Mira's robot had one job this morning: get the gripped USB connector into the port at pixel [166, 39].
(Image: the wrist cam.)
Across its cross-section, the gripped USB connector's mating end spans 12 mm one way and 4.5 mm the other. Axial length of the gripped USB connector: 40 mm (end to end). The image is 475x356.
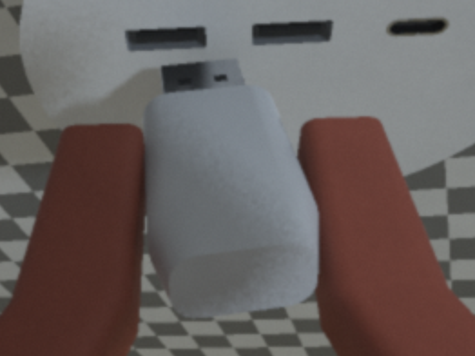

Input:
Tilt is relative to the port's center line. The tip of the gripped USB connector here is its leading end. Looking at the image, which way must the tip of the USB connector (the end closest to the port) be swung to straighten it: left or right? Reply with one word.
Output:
right
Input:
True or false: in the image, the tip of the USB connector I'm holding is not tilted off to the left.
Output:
False
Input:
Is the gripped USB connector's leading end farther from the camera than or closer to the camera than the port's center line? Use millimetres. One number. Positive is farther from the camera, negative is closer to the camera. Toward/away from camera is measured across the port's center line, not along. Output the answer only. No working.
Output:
4.7
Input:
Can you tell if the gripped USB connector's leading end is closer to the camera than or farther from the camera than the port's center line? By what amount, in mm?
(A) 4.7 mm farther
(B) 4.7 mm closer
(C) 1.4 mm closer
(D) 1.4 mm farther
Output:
A
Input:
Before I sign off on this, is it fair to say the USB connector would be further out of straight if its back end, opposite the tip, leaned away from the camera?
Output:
No
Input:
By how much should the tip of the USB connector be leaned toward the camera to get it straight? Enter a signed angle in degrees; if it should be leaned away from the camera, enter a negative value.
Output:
21°
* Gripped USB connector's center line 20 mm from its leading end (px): (216, 153)
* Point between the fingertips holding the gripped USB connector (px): (221, 149)
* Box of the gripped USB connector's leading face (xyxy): [159, 57, 237, 90]
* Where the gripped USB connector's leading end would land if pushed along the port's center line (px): (198, 58)
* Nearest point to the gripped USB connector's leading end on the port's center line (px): (165, 54)
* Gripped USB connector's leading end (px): (199, 74)
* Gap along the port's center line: 3.1 mm
